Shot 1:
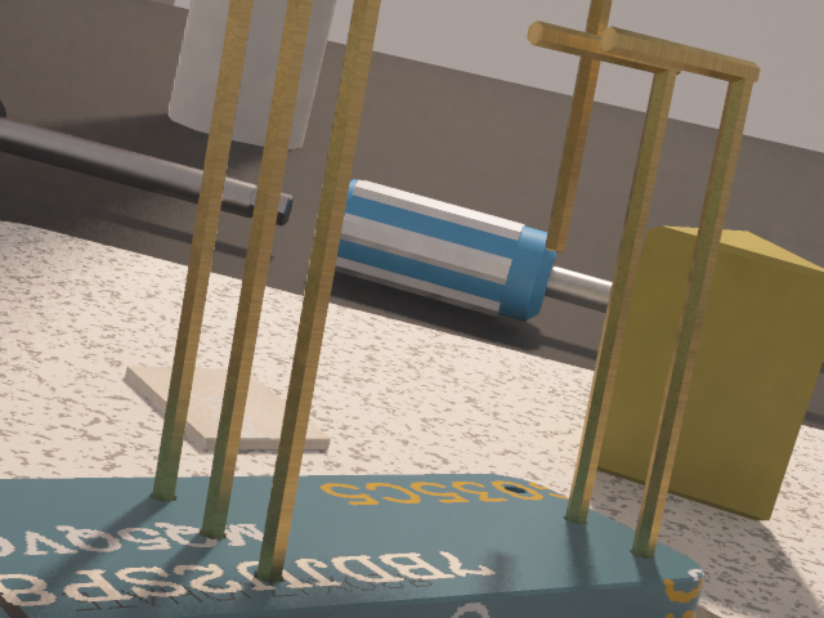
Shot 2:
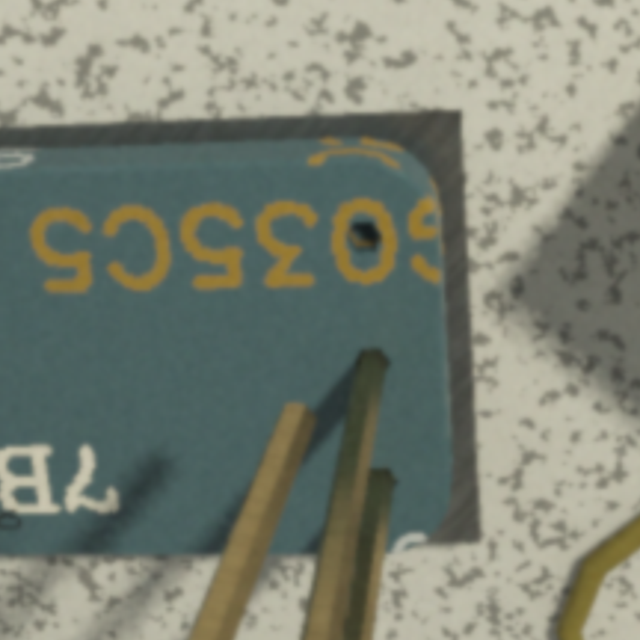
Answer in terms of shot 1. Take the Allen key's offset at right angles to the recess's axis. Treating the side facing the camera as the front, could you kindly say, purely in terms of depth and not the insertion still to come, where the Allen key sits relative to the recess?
In front of it
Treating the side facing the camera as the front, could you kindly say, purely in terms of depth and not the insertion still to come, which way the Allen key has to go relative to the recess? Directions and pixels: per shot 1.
Toward the back
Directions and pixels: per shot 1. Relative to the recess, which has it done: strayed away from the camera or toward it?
toward
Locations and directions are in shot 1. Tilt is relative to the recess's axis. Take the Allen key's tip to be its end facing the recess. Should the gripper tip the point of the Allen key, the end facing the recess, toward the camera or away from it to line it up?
Toward the camera
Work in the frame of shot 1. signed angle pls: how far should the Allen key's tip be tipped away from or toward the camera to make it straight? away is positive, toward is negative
-9°
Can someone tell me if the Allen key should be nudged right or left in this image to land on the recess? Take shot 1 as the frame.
It should be nudged right.
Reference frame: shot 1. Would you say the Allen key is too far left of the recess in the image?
Yes
